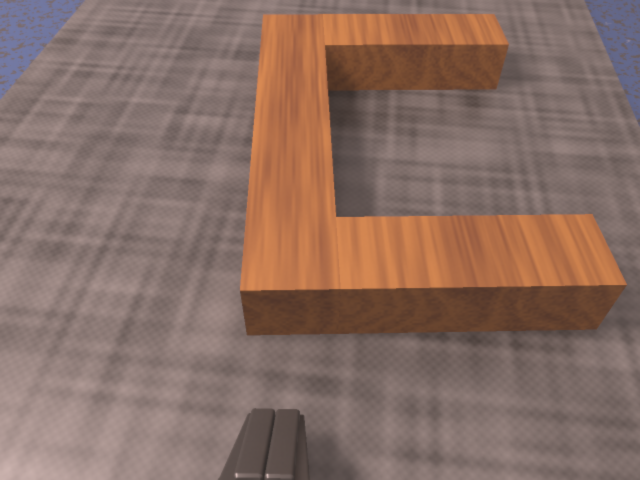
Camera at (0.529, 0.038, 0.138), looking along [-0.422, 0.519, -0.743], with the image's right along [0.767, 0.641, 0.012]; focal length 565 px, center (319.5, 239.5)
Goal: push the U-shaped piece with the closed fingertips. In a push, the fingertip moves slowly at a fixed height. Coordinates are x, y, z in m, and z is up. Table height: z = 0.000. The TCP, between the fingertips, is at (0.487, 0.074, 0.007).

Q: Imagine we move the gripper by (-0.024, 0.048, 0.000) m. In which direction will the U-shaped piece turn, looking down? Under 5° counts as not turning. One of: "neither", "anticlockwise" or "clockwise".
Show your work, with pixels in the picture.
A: The push goes from (275, 439) to (325, 267).
In the picture, it goes mostly up.
The center of mass is at (363, 140). Projected to the push's height, it's at (362, 149).
The push's line passes through the center of mass.
Pushing up, through the center of mass, slides it with almost no turn.
Answer: neither

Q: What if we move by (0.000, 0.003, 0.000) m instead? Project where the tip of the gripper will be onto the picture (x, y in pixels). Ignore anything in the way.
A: (282, 431)
